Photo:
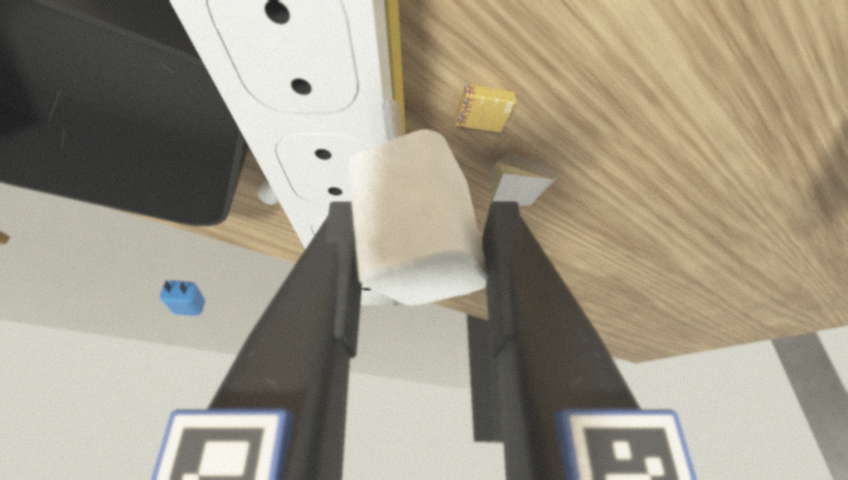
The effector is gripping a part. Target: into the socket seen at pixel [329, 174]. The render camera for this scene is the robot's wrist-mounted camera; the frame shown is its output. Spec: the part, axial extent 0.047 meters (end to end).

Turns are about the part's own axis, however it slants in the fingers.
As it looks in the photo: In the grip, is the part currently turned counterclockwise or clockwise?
Counterclockwise
